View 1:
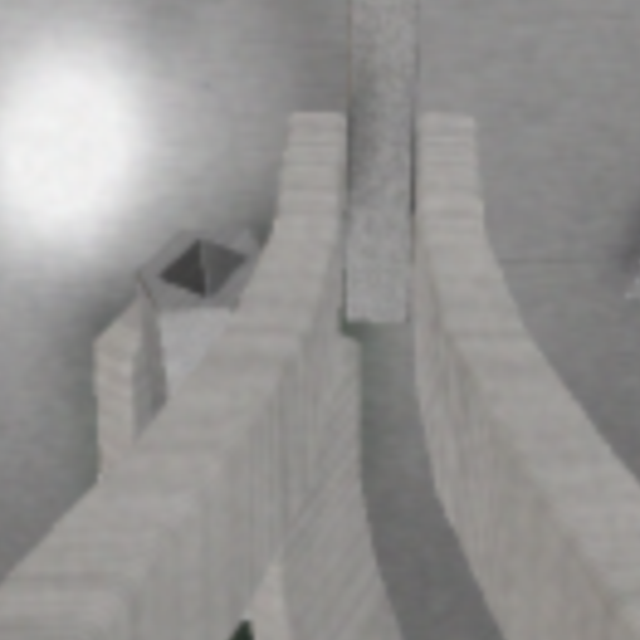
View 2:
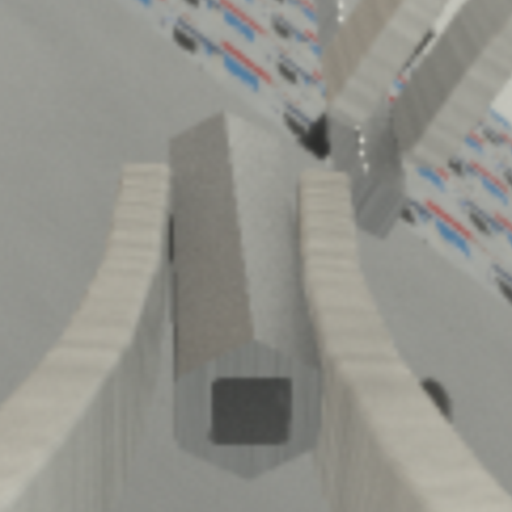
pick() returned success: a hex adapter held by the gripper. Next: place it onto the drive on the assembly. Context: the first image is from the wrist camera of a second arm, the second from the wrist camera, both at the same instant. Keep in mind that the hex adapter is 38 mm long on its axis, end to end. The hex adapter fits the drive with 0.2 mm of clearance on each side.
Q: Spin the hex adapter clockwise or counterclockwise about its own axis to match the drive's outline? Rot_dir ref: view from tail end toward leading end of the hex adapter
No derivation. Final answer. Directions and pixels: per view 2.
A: Clockwise
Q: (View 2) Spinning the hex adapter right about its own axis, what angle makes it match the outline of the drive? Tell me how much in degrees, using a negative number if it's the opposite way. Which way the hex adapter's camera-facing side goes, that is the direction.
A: 27.3
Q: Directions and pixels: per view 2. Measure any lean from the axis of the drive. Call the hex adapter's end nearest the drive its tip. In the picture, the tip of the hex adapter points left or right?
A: left
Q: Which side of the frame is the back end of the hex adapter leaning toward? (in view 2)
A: Right
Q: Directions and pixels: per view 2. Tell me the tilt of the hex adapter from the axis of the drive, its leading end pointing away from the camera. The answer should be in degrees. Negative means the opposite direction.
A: -1.3
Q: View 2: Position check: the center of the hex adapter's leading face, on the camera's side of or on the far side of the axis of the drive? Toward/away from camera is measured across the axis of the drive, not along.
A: Camera's side
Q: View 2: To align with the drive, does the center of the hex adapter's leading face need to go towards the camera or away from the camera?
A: Away
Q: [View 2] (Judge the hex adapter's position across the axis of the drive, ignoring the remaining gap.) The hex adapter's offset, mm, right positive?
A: -16.9 mm
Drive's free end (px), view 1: [379, 297]
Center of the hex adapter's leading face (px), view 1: [203, 267]
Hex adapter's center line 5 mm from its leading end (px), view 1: [209, 309]
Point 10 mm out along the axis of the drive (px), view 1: [378, 380]
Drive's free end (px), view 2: [373, 207]
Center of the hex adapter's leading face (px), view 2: [222, 164]
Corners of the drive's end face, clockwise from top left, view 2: [363, 174], [411, 198], [383, 240], [335, 216]
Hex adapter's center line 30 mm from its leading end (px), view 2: [243, 348]
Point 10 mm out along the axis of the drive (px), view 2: [382, 260]
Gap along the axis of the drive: 0.8 mm
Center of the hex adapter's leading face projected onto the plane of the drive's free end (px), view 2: [222, 161]
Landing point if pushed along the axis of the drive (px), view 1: [203, 260]
